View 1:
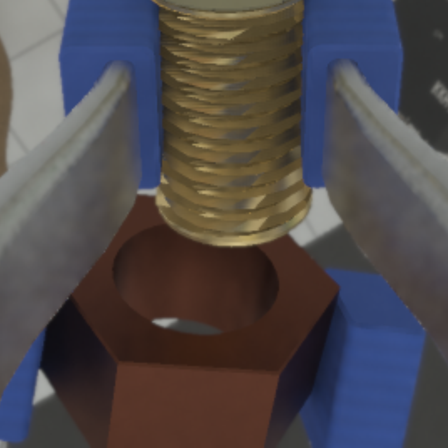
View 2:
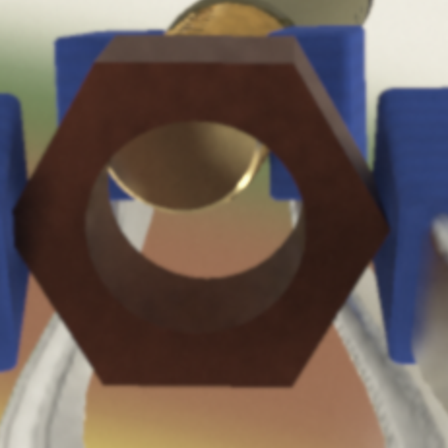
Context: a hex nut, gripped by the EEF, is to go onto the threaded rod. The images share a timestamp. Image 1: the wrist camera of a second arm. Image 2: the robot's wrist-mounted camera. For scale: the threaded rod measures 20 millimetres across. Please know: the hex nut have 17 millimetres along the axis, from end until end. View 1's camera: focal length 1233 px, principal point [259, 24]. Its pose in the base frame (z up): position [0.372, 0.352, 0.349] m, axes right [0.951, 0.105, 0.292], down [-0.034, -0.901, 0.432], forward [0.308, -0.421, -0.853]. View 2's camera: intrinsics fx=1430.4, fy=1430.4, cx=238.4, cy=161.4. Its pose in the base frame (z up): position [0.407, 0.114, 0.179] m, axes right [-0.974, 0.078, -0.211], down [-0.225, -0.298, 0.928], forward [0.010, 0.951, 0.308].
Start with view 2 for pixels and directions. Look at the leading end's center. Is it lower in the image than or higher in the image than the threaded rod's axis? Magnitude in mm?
3.2 mm lower

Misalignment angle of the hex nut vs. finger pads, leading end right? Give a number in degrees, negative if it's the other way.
+4

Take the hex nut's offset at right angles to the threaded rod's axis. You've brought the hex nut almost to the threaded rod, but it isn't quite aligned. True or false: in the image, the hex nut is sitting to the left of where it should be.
False

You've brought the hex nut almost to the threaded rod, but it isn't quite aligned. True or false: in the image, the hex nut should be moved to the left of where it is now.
True

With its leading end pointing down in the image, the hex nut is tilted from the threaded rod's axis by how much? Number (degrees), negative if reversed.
+2

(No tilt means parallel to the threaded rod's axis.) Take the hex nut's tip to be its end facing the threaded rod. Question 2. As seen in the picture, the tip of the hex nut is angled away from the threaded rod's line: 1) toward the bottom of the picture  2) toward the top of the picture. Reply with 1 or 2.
1

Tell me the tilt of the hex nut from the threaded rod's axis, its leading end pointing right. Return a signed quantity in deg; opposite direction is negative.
-9

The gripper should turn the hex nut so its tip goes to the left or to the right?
So the tip goes to the right.

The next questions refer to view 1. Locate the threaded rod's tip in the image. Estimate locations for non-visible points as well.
[235, 201]

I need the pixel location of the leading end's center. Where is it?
[196, 274]

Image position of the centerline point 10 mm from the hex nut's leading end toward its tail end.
[186, 334]

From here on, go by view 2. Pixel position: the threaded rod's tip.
[176, 133]

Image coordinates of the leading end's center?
[206, 184]

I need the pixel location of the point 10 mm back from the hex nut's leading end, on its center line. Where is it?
[200, 209]

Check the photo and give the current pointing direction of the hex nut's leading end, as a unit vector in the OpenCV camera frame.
[0.04, -0.24, 0.97]

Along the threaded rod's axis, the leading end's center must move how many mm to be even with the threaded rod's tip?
8.5 mm

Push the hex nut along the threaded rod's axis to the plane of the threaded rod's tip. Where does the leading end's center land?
[222, 163]

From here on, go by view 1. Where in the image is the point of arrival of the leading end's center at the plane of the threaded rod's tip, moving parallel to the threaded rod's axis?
[193, 219]
